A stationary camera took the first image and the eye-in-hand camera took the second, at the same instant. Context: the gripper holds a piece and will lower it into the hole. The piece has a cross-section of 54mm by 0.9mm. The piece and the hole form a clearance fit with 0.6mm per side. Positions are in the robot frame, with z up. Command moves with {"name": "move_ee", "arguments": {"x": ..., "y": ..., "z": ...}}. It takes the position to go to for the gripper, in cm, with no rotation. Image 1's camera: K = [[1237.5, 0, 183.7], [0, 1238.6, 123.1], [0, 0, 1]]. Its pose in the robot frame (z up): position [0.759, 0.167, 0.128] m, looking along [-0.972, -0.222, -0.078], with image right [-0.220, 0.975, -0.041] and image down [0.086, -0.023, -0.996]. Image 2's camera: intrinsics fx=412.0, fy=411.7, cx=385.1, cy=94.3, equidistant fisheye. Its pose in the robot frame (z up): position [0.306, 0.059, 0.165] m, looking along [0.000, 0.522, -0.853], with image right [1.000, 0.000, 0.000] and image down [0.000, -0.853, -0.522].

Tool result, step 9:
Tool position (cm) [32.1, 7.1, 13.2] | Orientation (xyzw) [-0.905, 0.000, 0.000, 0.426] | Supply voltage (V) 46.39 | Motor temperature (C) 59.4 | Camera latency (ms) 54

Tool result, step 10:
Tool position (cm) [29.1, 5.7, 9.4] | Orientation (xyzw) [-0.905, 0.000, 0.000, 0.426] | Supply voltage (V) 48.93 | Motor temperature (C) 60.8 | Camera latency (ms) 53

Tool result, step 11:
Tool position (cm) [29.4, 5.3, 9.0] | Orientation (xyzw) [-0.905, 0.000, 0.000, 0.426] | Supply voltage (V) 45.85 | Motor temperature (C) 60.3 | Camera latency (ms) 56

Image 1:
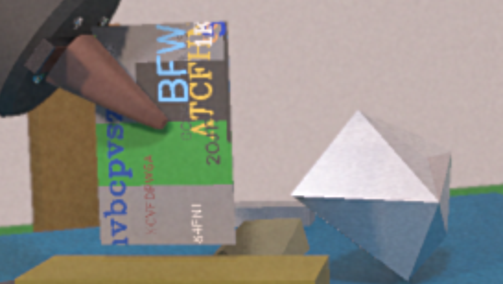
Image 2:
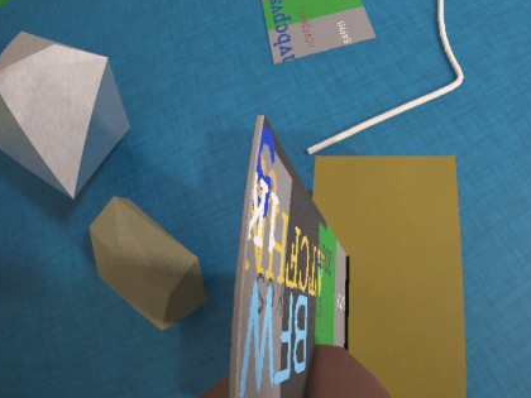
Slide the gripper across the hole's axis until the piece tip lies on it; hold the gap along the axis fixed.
{"name": "move_ee", "arguments": {"x": 29.4, "y": 5.3, "z": 9.0}}

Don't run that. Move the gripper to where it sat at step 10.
{"name": "move_ee", "arguments": {"x": 29.1, "y": 5.7, "z": 9.4}}
